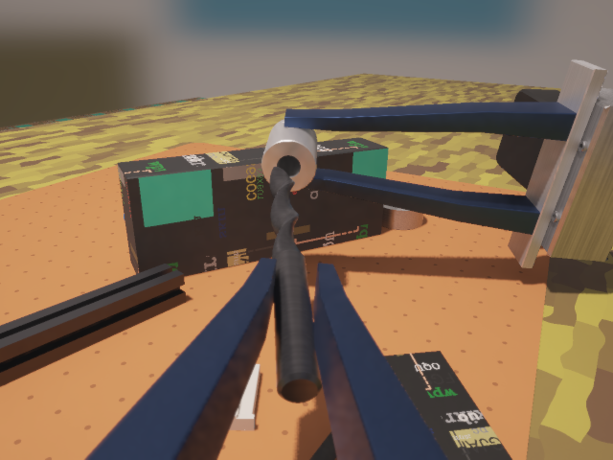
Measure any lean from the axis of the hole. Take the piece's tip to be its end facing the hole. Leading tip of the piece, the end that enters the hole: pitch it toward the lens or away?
Away
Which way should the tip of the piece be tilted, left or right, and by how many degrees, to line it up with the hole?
Right, 7 degrees
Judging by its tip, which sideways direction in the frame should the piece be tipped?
Right
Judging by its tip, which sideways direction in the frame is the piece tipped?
Left
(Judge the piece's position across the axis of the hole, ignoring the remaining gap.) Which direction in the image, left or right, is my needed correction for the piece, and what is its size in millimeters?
Right, 2 mm
